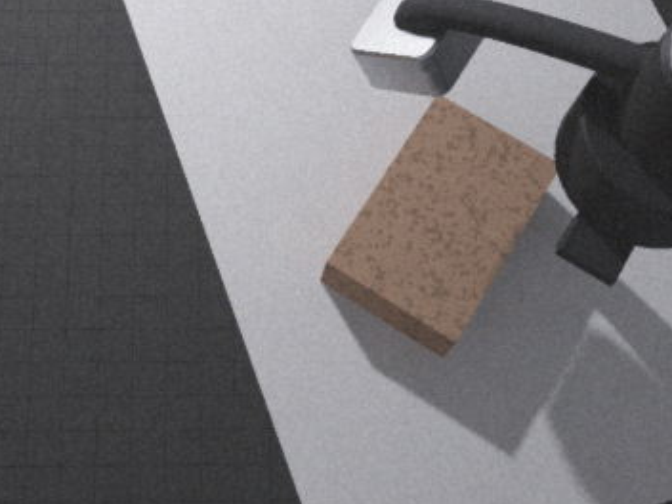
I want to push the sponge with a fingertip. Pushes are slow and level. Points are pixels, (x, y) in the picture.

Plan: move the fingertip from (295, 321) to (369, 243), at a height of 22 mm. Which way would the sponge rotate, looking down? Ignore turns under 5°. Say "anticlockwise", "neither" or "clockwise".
clockwise
